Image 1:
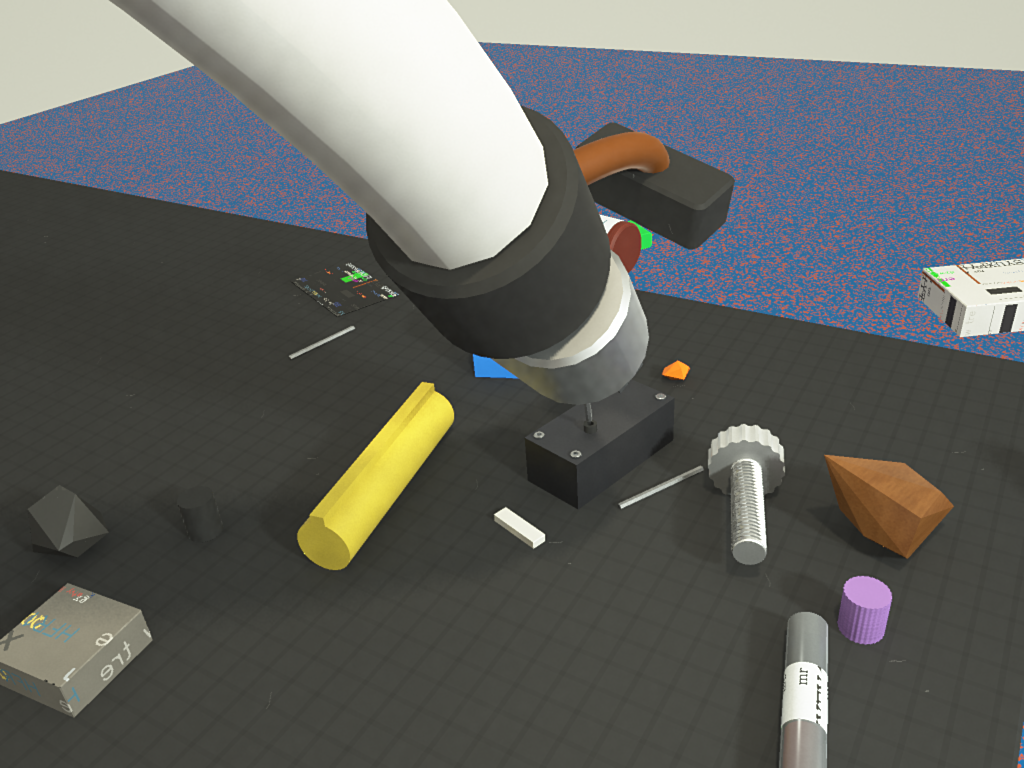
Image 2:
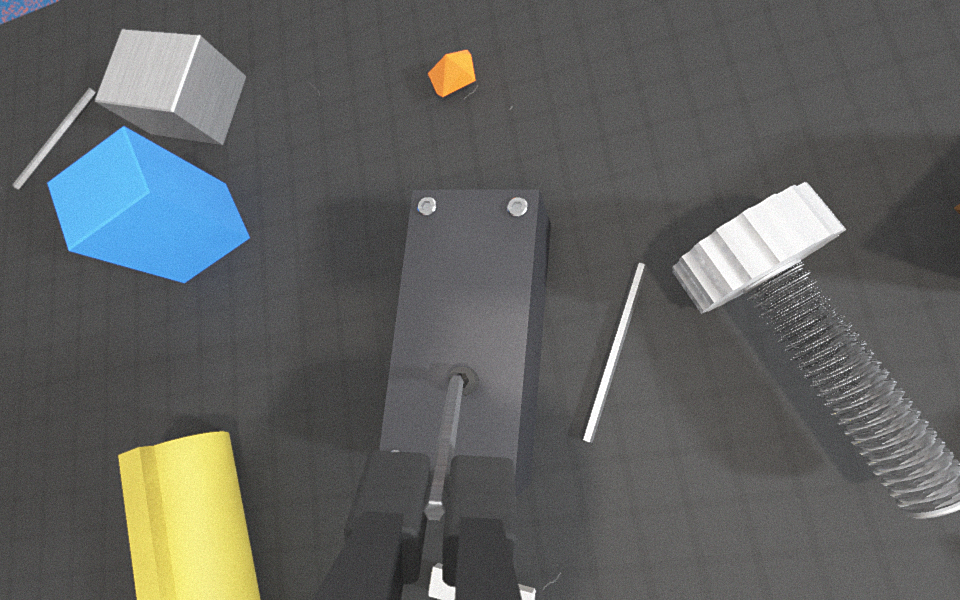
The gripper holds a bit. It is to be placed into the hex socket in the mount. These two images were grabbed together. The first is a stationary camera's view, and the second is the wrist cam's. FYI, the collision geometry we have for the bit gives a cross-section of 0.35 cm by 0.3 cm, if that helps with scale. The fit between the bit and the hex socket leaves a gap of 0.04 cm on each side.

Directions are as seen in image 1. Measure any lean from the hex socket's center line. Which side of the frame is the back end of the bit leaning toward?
Left

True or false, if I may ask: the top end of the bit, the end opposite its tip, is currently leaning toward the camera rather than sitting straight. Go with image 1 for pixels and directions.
True
